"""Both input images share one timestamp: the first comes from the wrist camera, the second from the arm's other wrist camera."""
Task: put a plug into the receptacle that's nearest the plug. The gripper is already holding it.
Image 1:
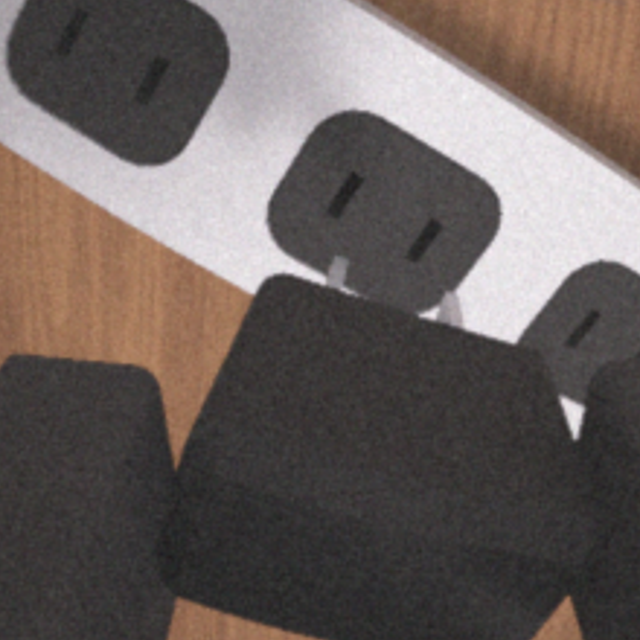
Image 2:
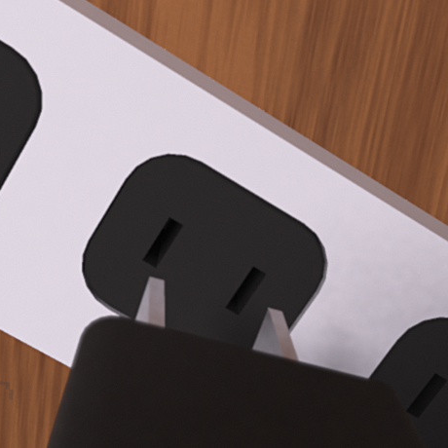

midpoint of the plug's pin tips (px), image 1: (388, 299)
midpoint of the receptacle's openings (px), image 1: (384, 219)
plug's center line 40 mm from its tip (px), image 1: (371, 583)
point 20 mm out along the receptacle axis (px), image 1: (393, 292)
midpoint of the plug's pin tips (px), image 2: (207, 319)
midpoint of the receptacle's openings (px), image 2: (204, 267)
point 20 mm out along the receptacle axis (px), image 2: (202, 338)
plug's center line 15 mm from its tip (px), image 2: (218, 409)
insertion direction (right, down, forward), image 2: [0.00, -0.25, 0.97]
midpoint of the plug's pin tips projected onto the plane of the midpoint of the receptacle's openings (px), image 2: (208, 255)
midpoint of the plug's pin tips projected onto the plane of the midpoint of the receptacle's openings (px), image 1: (380, 230)

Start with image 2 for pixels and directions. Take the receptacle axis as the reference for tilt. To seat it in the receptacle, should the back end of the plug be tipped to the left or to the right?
left

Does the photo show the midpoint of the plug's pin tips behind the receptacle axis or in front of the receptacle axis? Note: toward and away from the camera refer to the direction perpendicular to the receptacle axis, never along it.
in front

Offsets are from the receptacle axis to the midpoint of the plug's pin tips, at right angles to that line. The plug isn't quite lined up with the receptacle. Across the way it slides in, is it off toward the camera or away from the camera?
toward

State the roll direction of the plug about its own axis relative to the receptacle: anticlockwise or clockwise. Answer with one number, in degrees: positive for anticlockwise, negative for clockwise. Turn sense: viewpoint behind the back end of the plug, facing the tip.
13.7

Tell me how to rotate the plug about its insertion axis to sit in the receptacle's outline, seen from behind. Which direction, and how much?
Clockwise, 13.7 degrees

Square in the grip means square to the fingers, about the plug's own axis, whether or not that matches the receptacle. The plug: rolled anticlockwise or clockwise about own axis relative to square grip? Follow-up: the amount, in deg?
clockwise, 18.3°

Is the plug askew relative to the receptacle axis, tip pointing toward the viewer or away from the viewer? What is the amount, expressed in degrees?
toward, 3.8°

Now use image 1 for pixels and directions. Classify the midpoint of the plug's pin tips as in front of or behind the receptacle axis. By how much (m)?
behind, 0.0015 m
